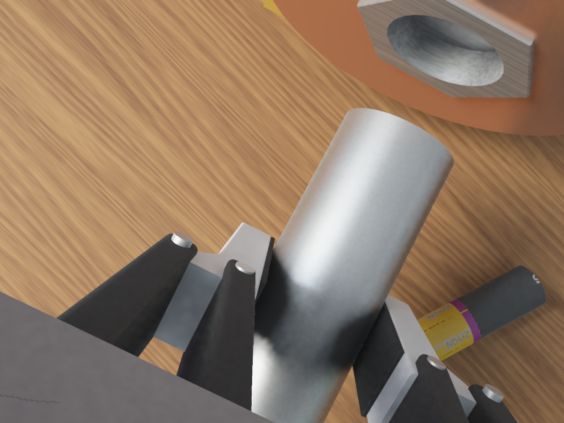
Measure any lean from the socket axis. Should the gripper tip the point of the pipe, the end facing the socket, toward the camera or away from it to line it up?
Toward the camera
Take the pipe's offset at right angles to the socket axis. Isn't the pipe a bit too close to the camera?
No
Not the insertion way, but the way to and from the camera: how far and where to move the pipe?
6.8 mm closer to the camera
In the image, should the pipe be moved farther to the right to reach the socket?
Yes
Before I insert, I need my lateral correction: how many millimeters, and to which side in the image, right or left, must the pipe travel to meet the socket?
0.7 mm, right
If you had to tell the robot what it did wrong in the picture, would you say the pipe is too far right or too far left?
I'd say it's too far left.
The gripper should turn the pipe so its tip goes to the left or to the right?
So the tip goes to the left.
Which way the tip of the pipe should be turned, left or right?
It should be turned to the left.
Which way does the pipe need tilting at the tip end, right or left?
Left
